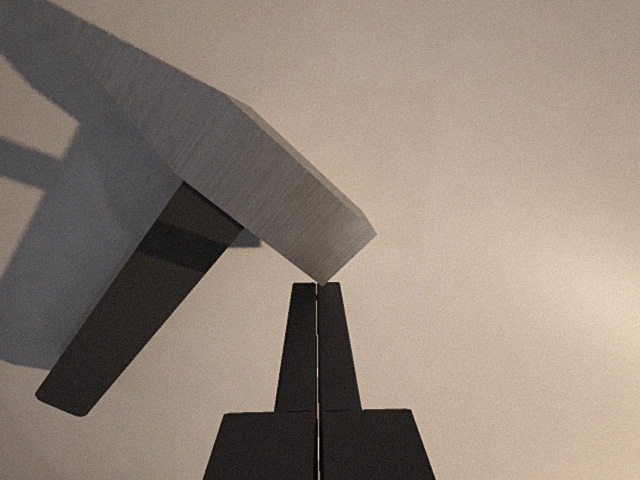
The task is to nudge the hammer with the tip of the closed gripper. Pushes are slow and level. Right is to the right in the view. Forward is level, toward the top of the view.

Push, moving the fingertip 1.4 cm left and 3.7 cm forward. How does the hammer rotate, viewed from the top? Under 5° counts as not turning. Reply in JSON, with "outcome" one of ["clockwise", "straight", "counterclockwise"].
{"outcome": "counterclockwise"}
